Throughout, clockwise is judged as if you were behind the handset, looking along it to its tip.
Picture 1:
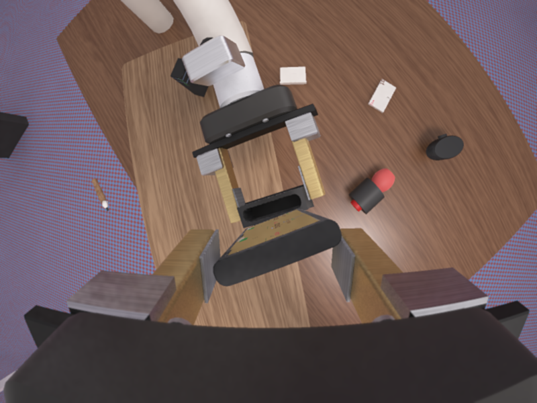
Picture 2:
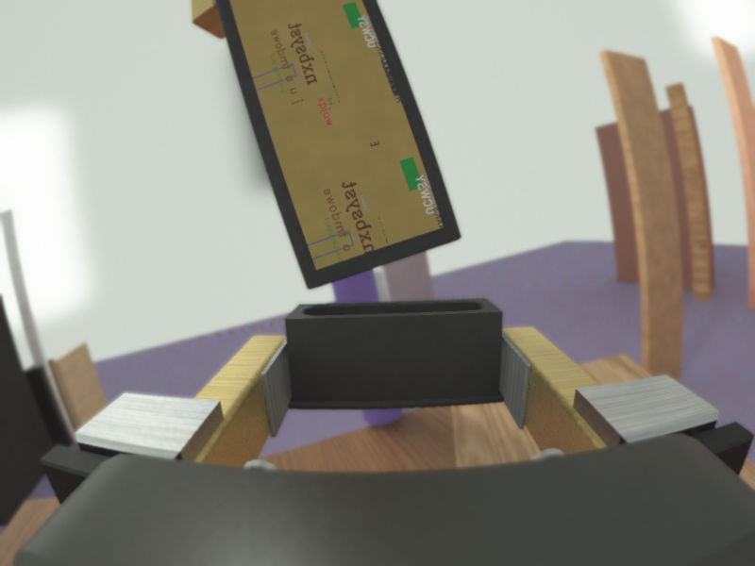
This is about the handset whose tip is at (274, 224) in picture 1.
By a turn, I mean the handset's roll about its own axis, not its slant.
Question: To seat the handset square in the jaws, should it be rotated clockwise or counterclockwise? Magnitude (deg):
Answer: 21° clockwise
